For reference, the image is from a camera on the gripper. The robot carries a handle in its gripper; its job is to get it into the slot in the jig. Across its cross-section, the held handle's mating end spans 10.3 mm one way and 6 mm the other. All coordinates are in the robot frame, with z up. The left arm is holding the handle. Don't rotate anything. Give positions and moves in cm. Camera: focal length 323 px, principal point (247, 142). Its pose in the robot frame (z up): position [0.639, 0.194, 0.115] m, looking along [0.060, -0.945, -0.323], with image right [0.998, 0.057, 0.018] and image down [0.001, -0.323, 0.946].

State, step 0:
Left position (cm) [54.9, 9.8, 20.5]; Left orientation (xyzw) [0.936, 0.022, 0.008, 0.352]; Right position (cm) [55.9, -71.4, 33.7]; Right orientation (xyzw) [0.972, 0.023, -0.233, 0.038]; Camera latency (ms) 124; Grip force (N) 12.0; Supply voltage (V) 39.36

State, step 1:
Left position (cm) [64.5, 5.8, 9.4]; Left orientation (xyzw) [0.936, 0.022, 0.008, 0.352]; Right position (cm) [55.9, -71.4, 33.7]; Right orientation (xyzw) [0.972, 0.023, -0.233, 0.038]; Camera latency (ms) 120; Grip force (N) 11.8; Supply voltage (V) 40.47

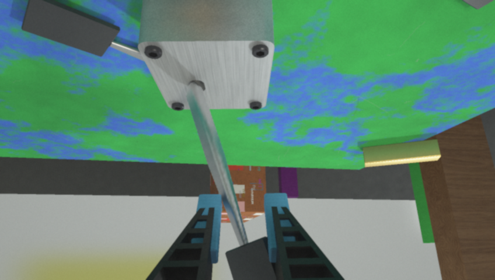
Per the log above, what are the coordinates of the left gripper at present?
[64.5, 5.8, 9.4]
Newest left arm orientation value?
[0.936, 0.022, 0.008, 0.352]
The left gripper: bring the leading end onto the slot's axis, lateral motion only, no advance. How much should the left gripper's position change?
[0.2, -0.2, 0.0]
